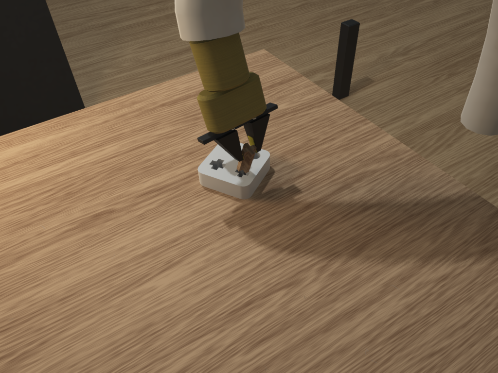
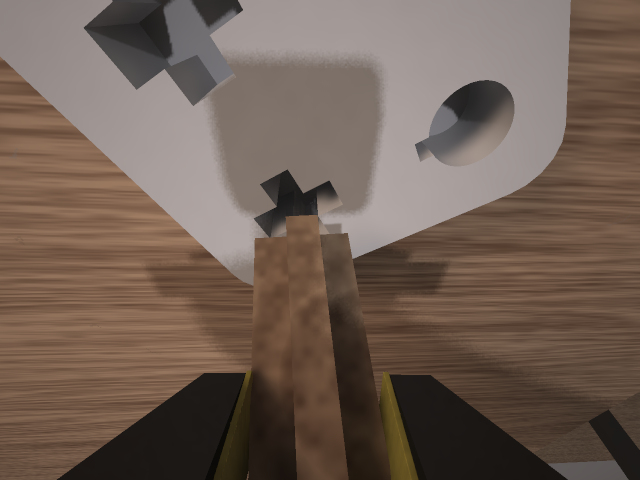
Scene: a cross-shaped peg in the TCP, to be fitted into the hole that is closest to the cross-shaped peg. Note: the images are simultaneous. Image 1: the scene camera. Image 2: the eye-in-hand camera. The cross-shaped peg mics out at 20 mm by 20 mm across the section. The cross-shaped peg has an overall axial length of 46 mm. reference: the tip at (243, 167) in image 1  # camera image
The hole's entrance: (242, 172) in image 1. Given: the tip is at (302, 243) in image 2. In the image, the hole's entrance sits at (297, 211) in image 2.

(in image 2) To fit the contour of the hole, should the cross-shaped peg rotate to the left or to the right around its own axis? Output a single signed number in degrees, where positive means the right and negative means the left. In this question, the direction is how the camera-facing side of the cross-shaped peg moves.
-29.1

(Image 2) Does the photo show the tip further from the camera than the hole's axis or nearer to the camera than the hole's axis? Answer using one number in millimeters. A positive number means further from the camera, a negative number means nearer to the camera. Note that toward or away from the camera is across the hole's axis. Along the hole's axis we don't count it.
1.8

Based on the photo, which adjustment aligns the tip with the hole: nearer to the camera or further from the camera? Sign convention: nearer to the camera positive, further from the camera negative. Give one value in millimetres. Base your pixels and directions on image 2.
1.8

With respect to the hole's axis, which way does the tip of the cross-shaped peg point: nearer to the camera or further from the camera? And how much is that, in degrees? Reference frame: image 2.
Nearer, 18.1 degrees

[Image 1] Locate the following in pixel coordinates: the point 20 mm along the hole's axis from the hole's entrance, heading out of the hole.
(241, 162)

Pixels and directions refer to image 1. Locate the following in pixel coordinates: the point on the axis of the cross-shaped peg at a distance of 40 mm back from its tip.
(248, 151)

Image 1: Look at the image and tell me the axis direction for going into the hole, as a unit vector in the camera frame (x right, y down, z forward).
[0.04, 0.71, 0.70]

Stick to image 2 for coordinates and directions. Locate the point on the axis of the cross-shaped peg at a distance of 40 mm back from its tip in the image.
(319, 465)

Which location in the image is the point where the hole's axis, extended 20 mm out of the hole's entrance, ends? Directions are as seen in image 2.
(296, 267)

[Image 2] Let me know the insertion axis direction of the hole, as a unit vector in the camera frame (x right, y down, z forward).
[-0.05, -0.64, 0.77]

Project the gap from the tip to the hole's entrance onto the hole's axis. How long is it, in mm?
10.2 mm

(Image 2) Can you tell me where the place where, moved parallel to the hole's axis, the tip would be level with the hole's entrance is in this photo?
(302, 217)

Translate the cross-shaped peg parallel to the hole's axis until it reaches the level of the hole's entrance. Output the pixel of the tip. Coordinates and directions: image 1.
(243, 172)

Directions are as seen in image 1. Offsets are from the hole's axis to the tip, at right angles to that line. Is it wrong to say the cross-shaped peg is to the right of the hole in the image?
No

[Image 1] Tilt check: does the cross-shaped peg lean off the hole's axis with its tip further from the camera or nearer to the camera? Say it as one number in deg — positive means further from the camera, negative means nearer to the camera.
14.0
